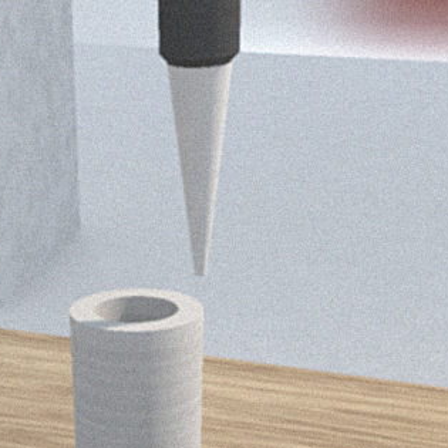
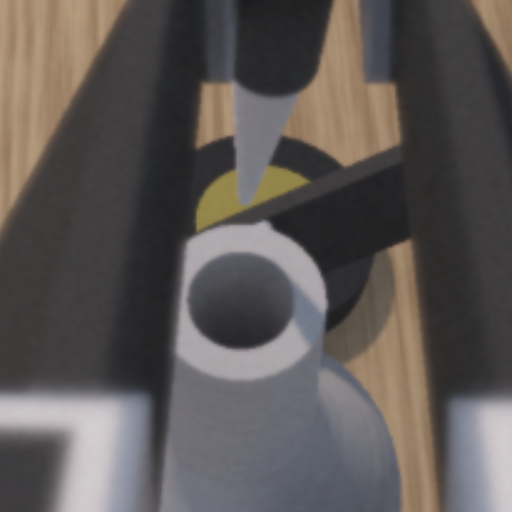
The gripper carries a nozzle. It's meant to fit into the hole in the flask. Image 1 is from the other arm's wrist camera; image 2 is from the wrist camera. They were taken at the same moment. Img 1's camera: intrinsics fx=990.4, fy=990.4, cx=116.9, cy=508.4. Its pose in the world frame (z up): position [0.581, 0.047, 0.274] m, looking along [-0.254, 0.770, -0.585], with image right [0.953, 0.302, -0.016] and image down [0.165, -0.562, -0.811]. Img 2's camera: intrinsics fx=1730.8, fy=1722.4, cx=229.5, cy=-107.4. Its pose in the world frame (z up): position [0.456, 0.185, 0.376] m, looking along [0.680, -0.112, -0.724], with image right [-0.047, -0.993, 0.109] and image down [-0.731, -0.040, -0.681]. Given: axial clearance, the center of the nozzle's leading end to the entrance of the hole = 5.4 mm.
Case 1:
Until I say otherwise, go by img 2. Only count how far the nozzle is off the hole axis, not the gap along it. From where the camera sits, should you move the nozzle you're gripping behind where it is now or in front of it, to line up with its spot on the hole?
In front

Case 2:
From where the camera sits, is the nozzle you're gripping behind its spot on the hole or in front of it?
Behind

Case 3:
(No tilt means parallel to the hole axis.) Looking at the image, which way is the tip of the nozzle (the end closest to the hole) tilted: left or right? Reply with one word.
left

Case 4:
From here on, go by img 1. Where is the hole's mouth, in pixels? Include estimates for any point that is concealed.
(136, 308)

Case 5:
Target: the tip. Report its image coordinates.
(200, 274)

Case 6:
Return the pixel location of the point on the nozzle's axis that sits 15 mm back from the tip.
(199, 150)

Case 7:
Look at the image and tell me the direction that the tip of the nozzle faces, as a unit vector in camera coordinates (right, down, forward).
[0.05, 0.83, 0.56]

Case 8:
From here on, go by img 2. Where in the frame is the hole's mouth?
(240, 299)

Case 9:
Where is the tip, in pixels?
(245, 199)

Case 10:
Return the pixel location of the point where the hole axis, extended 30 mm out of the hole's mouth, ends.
(244, 141)

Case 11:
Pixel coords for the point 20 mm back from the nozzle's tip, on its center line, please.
(265, 90)

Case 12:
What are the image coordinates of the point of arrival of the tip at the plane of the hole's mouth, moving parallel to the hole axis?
(244, 225)

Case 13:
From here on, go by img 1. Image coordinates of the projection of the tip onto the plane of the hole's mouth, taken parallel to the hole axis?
(199, 315)

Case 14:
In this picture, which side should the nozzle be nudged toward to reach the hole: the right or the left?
It should be nudged toward the left.

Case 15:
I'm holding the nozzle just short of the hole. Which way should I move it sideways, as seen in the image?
Left.
